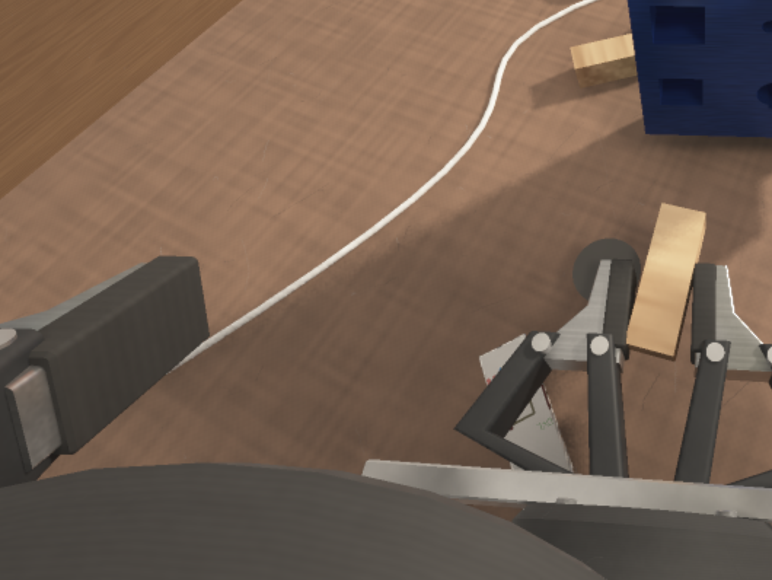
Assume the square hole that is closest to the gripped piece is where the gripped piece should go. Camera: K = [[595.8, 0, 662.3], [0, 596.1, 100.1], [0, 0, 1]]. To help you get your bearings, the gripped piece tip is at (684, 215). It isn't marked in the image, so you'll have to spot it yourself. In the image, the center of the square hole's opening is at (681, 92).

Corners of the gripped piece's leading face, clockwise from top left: (661, 202), (706, 212), (705, 227), (664, 217)
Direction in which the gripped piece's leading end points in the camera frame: [0.25, -0.85, 0.47]
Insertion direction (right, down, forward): [0.07, -0.79, 0.61]
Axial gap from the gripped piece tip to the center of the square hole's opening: 39.3 mm
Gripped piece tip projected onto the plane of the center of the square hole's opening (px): (689, 108)
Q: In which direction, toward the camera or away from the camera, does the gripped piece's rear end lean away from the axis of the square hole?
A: Away
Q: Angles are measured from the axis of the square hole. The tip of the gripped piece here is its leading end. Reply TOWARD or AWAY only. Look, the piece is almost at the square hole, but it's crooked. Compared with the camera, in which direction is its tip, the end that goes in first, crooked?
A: TOWARD
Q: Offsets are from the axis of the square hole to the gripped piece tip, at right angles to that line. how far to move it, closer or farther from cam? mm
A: closer, 8.6 mm
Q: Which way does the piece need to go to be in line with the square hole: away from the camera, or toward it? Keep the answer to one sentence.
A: It needs to go toward the camera.
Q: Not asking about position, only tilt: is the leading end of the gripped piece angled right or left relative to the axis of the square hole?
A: Right
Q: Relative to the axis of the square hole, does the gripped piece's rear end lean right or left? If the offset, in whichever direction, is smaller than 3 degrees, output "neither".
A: Left
